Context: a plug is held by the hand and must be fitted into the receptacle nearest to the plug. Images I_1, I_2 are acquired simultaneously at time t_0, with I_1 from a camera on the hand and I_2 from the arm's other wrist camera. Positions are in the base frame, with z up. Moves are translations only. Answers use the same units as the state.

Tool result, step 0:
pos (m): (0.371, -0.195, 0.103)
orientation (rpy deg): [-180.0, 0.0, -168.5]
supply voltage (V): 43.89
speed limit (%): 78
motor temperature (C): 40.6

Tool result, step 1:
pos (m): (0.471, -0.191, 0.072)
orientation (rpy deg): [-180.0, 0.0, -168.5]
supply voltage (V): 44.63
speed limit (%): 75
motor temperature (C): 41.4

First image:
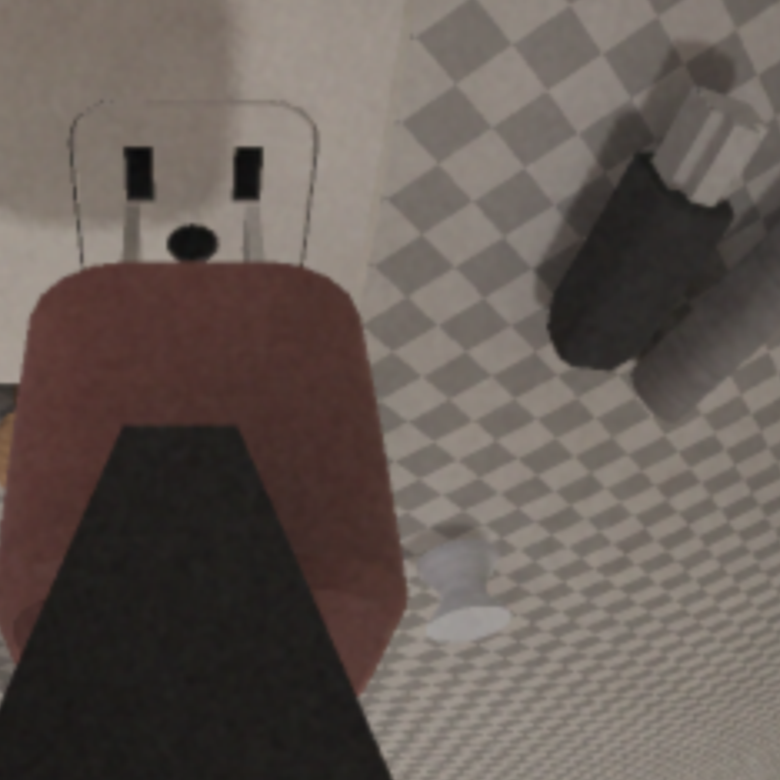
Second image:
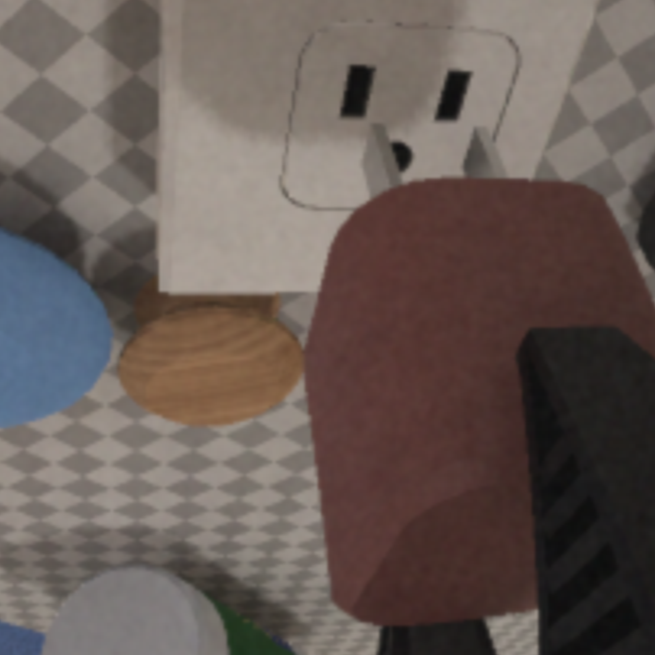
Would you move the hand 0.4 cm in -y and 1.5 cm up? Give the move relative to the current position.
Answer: (0.000, -0.004, 0.015)

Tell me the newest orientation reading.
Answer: [-180.0, 0.0, -168.5]

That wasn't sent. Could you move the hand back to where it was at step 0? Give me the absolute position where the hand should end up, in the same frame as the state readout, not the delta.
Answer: (0.371, -0.195, 0.103)

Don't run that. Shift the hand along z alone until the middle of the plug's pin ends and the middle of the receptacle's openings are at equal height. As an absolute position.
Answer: (0.471, -0.191, 0.062)
